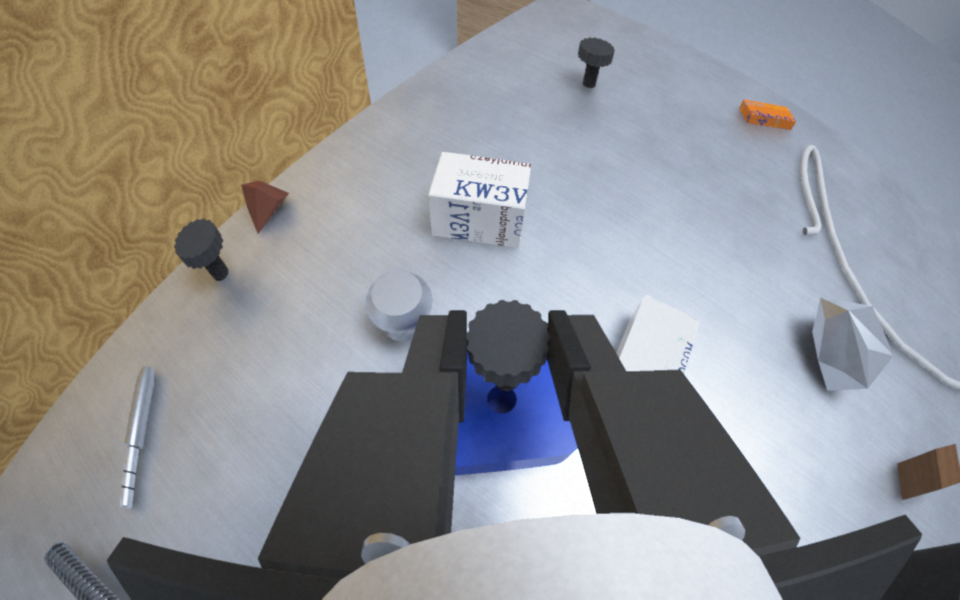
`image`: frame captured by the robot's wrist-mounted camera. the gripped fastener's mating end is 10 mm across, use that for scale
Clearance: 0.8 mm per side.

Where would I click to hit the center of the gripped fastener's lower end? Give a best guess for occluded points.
[506, 377]

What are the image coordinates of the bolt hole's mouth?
[501, 399]

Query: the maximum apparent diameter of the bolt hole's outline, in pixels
30 px

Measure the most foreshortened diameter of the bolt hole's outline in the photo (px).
28 px

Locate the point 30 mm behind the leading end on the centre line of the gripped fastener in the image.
[507, 340]

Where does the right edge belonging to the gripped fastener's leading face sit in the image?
[520, 380]

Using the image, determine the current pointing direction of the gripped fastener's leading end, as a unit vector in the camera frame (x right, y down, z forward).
[0.04, 0.50, 0.87]

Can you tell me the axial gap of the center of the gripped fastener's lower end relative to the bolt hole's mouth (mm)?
21.9 mm

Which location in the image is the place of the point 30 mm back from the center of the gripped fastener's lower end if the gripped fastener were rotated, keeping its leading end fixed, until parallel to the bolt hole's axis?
[514, 342]

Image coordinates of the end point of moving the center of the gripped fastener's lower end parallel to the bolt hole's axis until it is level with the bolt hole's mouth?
[502, 396]

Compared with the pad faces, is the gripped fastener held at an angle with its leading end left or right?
right

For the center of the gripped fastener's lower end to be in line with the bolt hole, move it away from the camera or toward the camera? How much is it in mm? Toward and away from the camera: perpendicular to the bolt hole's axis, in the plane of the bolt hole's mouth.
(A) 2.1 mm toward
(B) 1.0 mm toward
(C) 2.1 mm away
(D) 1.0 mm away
B

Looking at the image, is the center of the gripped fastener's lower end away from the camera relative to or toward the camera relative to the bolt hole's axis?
away

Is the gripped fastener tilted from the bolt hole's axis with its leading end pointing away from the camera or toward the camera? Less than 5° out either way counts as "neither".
neither

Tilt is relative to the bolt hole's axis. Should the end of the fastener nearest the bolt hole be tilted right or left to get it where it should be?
left

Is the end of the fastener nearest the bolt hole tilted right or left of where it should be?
right
